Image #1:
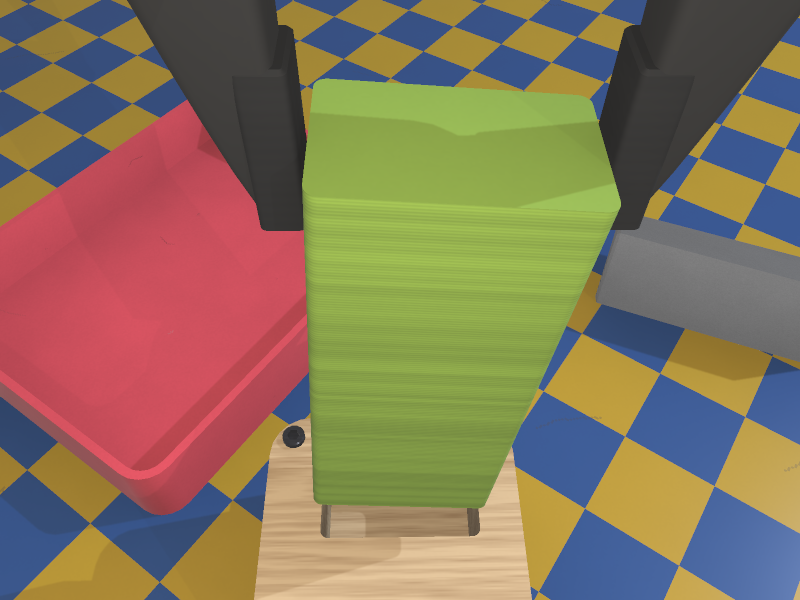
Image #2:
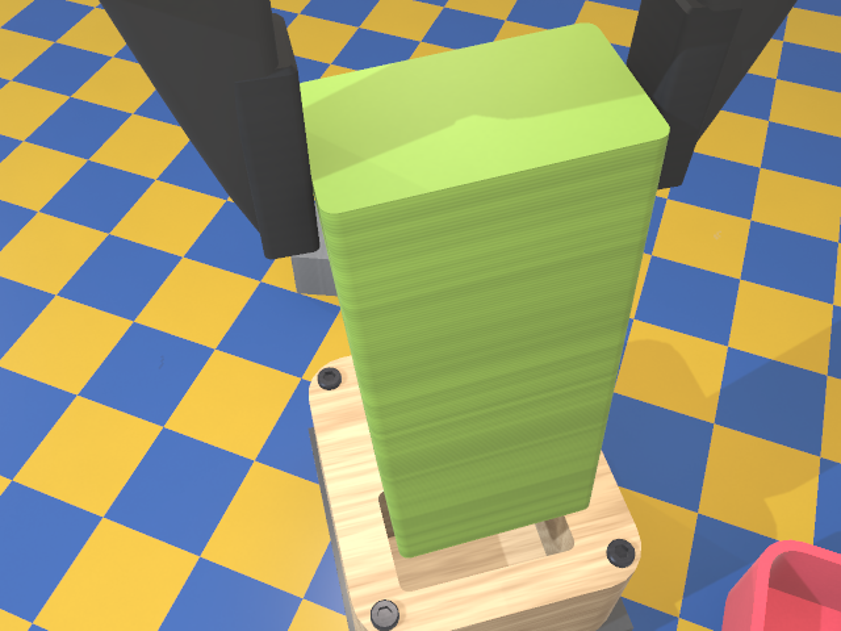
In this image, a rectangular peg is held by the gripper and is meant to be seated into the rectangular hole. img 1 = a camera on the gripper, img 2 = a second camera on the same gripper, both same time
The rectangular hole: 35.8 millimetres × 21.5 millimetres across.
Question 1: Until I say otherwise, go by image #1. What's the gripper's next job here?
Tilt the rectangular peg's rear end 4 deg left, pivoting on its tip. Then guide it straight in.
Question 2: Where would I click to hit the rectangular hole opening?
(399, 491)
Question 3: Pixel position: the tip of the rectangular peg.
(400, 458)
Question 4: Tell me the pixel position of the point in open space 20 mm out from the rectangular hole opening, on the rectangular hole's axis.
(400, 451)
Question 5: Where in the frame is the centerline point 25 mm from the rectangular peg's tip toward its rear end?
(411, 398)
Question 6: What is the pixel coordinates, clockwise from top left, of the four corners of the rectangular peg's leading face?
(319, 411), (478, 416), (486, 508), (312, 504)
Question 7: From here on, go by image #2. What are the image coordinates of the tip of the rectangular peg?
(480, 481)
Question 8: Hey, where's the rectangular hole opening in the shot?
(474, 519)
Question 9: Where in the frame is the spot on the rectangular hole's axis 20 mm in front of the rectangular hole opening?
(481, 473)
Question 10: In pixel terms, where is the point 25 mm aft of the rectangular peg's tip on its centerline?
(478, 410)
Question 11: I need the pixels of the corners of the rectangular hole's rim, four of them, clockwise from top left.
(376, 492), (539, 453), (577, 548), (401, 594)
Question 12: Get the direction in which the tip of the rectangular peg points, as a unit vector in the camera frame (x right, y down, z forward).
[0.07, 0.62, 0.78]
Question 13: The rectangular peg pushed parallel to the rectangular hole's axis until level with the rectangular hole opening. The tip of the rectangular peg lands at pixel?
(474, 519)
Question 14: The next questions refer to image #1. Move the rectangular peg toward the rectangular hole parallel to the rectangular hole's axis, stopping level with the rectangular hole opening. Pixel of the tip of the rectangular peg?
(399, 491)
